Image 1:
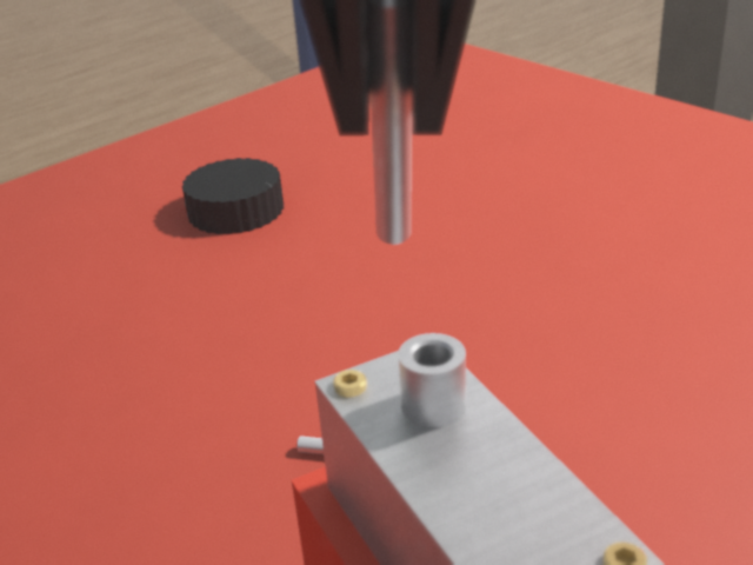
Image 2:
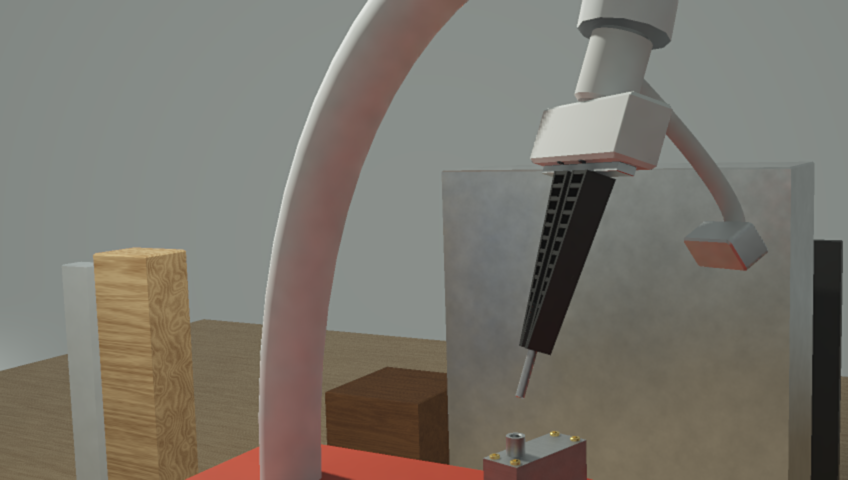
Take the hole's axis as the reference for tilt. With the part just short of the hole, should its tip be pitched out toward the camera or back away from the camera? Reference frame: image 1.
Out toward the camera
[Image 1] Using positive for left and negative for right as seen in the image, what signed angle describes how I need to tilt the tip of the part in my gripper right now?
-2°
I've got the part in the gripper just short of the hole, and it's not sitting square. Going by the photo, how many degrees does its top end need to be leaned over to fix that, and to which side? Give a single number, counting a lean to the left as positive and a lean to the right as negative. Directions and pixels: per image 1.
2°
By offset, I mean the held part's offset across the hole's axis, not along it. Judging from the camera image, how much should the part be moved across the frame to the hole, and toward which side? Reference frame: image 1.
6 mm toward the right
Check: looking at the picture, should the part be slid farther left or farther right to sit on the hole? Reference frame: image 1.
Farther right
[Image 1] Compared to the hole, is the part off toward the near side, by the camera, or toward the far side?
Toward the near side, 1 mm.
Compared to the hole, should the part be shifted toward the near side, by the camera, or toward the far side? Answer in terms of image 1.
Toward the far side, 1 mm.
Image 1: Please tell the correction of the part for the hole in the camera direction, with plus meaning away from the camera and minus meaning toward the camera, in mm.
+1 mm
